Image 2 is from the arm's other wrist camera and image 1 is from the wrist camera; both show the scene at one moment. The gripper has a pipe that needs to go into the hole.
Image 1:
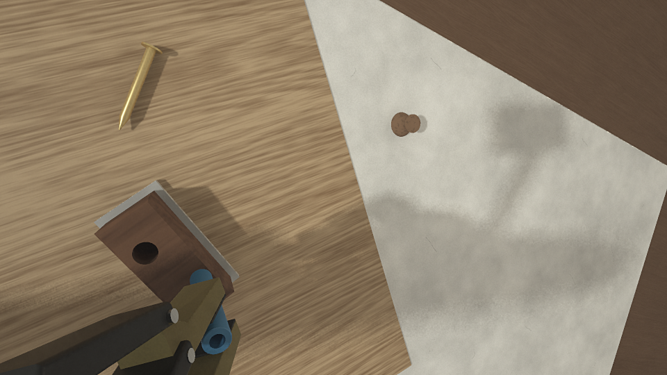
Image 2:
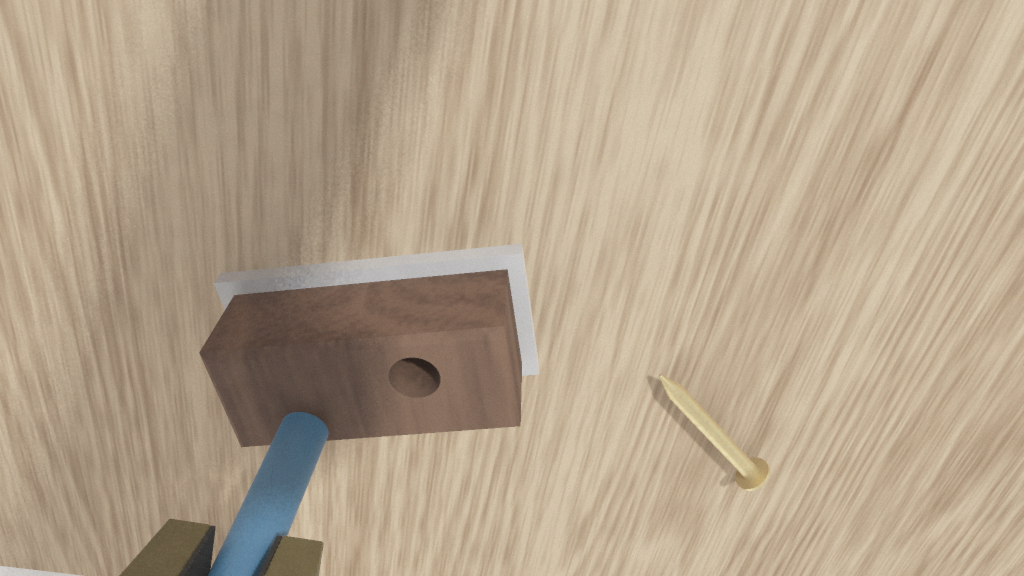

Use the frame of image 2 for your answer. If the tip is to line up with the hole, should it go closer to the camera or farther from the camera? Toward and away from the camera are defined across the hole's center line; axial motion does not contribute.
Closer
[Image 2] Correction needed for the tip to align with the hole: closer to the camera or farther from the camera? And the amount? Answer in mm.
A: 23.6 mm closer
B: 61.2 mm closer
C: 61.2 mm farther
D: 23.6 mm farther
A
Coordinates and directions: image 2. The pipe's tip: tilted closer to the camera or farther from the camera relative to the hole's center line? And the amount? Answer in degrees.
4 deg closer
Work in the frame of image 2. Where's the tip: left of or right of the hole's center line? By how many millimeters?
21.7 mm left
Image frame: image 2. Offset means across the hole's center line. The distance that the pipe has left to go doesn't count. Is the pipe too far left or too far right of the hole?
left
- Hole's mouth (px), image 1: [145, 253]
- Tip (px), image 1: [201, 278]
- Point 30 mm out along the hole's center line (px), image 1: [136, 273]
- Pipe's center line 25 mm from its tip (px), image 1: [206, 299]
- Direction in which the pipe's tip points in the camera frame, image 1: [-0.45, -0.16, 0.88]
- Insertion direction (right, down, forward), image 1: [-0.38, -0.12, 0.92]
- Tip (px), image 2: [305, 428]
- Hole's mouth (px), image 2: [414, 378]
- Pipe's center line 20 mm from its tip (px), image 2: [276, 493]
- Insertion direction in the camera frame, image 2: [0.03, -0.55, 0.84]
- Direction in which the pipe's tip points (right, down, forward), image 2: [0.11, -0.59, 0.80]
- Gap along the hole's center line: 1.7 mm
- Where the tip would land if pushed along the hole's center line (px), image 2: [306, 424]
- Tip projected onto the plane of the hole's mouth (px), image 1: [200, 277]
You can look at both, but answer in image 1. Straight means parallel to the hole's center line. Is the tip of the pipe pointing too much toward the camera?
Yes
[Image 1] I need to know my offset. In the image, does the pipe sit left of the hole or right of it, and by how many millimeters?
Right of it, 29.8 mm
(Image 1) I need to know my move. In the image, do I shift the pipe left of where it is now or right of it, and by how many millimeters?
Left of it, 29.8 mm
